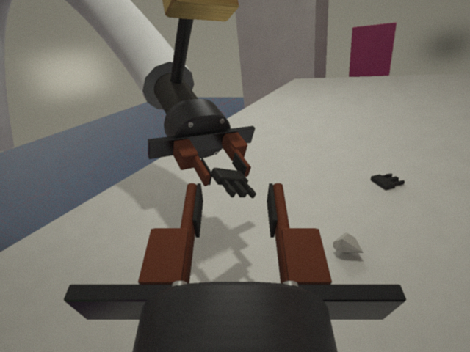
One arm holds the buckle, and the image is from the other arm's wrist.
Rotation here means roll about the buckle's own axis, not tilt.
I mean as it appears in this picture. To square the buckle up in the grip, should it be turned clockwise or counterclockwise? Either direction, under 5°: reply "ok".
counterclockwise
